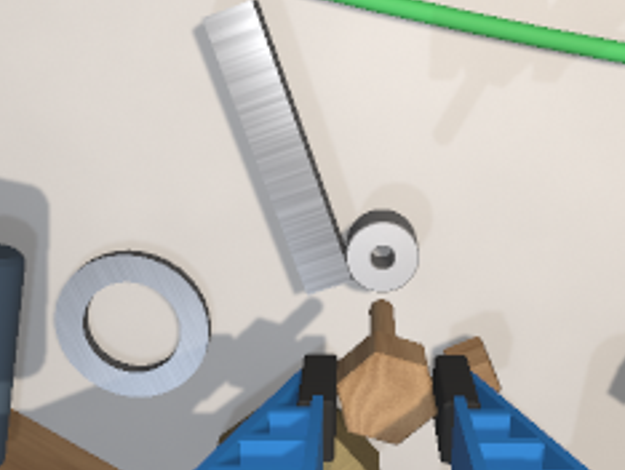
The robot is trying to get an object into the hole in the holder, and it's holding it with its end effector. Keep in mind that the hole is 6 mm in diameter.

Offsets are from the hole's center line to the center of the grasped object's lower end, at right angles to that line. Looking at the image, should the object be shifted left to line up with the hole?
No
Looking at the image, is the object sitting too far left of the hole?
Yes
